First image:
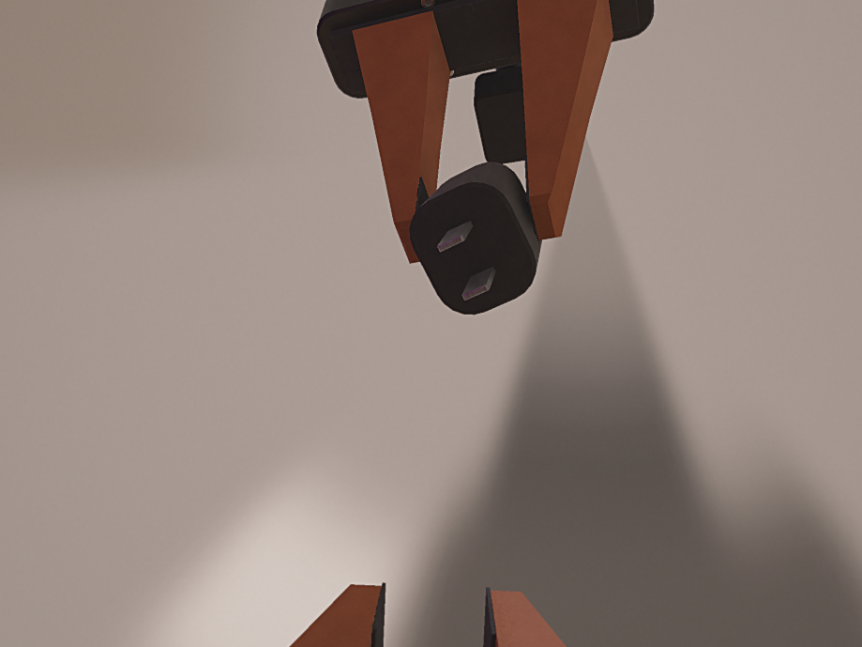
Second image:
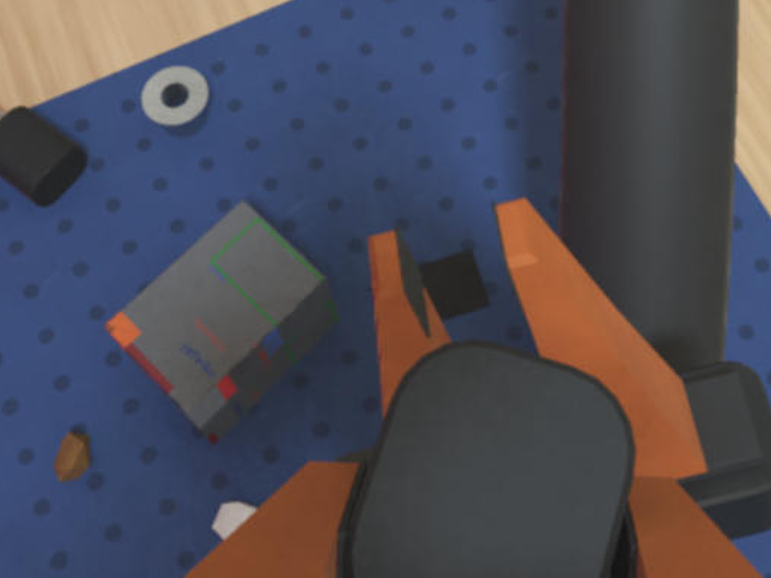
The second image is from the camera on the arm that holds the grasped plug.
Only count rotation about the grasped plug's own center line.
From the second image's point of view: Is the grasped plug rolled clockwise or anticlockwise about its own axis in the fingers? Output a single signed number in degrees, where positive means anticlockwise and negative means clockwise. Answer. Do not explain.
-15
